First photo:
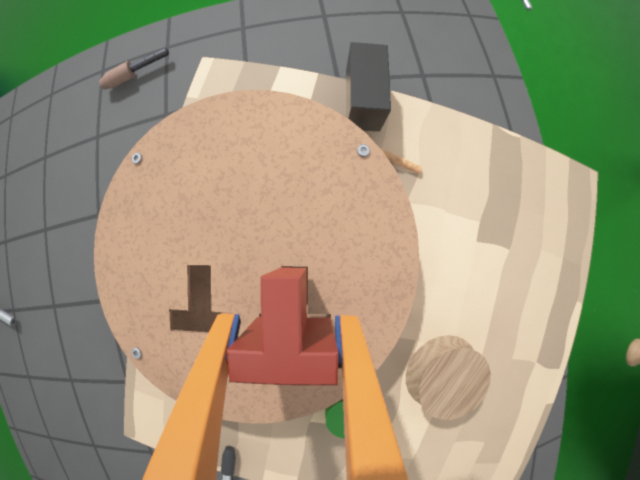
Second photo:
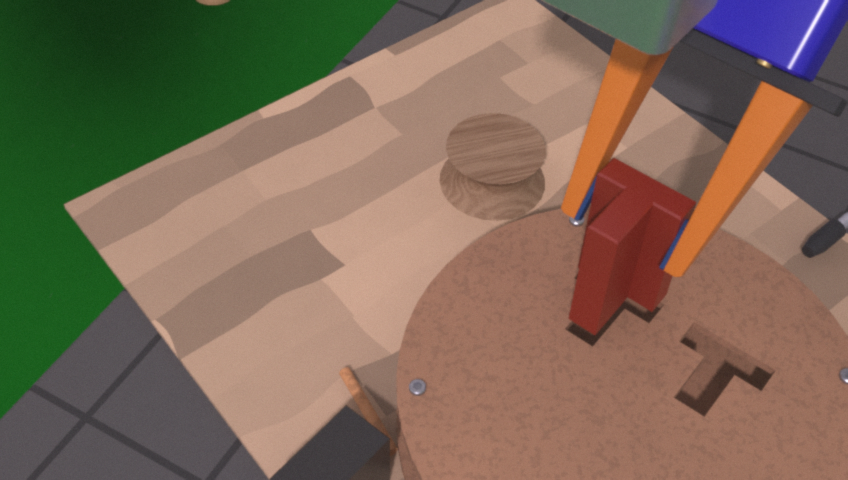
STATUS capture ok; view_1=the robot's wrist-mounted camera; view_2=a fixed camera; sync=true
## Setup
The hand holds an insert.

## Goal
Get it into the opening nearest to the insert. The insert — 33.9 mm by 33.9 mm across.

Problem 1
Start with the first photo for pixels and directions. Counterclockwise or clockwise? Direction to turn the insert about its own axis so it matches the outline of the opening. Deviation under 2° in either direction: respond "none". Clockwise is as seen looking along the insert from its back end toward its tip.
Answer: none

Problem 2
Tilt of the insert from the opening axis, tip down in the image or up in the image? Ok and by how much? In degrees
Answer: 0.0°
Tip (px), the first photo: x=293, y=304
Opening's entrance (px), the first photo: x=294, y=302
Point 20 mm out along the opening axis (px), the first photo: x=291, y=309
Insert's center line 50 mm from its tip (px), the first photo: x=282, y=329
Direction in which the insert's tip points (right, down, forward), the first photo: [-0.03, 0.03, 1.00]
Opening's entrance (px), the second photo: x=603, y=309
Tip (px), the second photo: x=605, y=300
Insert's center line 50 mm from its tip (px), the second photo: x=627, y=214
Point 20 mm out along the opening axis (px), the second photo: x=611, y=277
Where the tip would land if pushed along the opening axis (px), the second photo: x=603, y=309
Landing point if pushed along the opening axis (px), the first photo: x=294, y=302

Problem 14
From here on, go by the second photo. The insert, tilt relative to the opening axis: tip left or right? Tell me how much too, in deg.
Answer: Right, 0.1°
